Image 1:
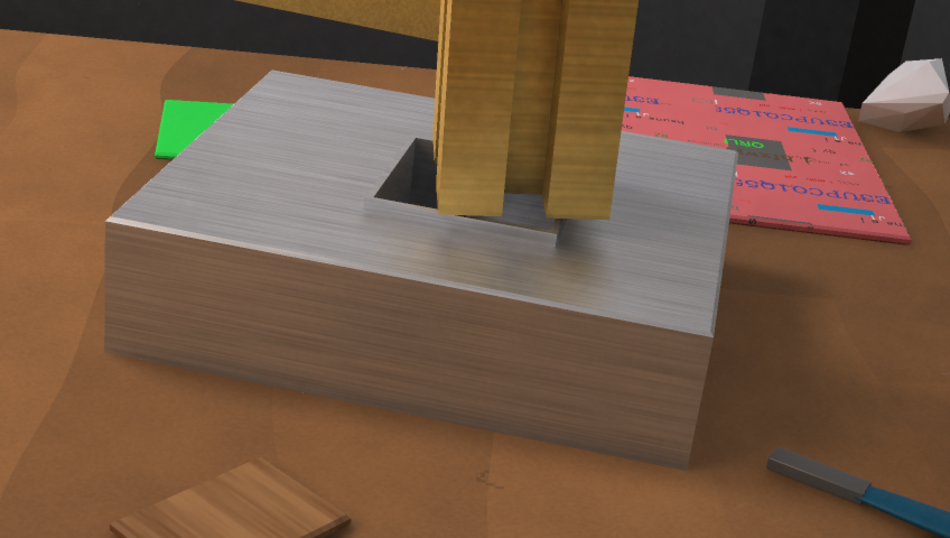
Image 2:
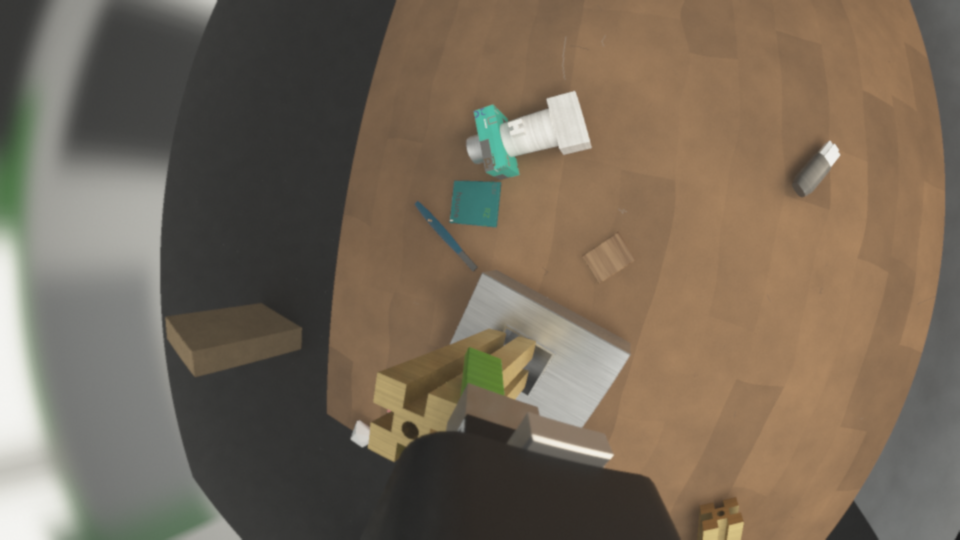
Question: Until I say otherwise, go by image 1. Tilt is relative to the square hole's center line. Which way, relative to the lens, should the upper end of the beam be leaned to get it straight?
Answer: Away from the lens
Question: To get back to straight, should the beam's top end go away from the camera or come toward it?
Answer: Away
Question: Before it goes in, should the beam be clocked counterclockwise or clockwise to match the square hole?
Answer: clockwise
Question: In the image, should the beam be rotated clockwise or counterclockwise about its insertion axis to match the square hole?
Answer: clockwise
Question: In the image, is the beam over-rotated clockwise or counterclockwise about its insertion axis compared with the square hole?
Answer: counterclockwise
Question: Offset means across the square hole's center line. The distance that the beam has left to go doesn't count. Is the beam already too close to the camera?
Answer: Yes
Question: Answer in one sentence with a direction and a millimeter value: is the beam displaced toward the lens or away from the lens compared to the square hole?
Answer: It is displaced 1.1 mm toward the lens.
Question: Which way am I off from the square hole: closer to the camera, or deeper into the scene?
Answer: Closer to the camera.
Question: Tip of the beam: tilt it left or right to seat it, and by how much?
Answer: Left by 2°
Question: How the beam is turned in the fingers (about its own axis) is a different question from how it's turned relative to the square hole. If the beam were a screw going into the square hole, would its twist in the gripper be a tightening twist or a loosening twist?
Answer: It would be a loosening twist of 15 degrees.
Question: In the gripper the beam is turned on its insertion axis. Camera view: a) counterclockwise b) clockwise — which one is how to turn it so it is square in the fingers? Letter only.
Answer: b
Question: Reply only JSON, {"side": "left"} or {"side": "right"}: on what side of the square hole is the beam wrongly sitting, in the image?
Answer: {"side": "right"}
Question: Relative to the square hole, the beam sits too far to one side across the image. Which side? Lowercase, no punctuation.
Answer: right
